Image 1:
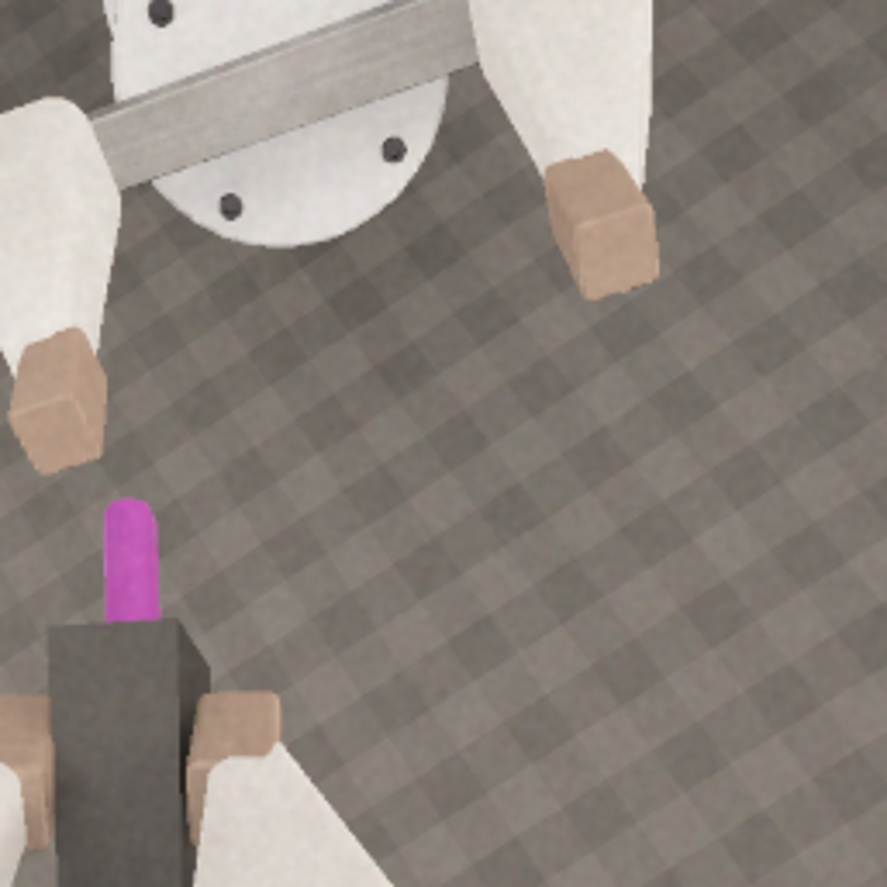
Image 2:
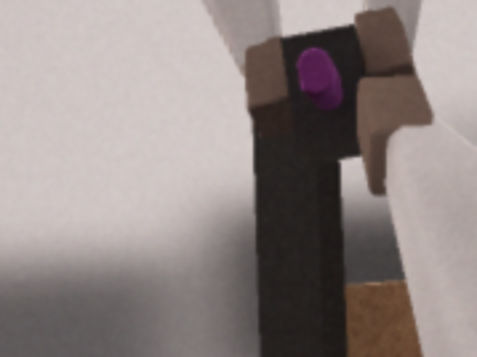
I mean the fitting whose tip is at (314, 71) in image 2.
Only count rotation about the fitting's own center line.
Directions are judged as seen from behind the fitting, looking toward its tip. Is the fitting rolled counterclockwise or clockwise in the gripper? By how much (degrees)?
5° counterclockwise
